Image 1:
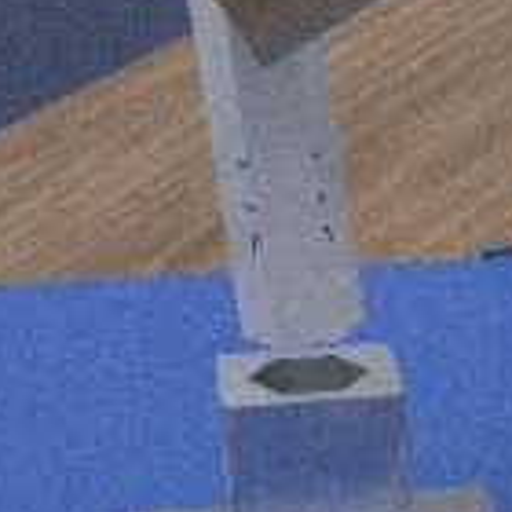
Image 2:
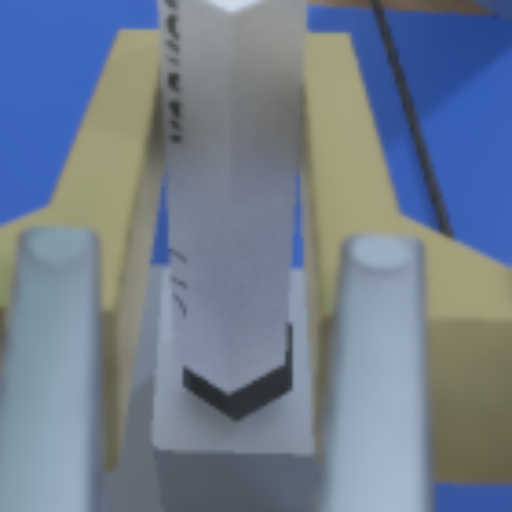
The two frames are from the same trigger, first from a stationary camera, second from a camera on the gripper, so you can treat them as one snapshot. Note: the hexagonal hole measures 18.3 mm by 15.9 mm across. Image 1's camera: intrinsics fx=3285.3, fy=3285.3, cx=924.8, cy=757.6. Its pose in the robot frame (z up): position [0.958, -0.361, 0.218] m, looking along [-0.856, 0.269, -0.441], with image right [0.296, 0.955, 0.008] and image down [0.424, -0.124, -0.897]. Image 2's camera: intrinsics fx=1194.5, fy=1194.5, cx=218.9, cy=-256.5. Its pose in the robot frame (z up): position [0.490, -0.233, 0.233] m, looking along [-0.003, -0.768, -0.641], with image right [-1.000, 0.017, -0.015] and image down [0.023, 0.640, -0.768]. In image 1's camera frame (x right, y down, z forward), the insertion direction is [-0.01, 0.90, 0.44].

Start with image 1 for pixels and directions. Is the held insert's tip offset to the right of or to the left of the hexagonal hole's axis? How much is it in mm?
0.1 mm left
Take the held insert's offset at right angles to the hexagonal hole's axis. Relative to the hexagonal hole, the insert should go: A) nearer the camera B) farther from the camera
B
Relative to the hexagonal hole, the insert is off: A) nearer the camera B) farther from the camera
A
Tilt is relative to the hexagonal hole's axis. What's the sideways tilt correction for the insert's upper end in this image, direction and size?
Right, 4°
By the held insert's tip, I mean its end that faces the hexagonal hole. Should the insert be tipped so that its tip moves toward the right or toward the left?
Its tip should move toward the left.
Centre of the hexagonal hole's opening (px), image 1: (308,374)
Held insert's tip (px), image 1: (304,328)
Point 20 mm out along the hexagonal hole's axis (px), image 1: (298,244)
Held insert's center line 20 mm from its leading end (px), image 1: (283,196)
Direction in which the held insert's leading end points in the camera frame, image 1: [0.06, 0.89, 0.45]
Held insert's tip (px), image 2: (230,329)
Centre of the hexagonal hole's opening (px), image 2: (238,354)
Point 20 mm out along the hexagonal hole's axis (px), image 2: (237,289)
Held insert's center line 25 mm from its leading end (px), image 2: (231,229)
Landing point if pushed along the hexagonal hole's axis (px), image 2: (231,353)
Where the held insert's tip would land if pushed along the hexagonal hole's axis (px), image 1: (307,376)
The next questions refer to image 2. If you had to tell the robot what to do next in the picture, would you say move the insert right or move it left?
I'd say move it right.
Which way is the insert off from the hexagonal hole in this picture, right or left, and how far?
Left, 1.0 mm
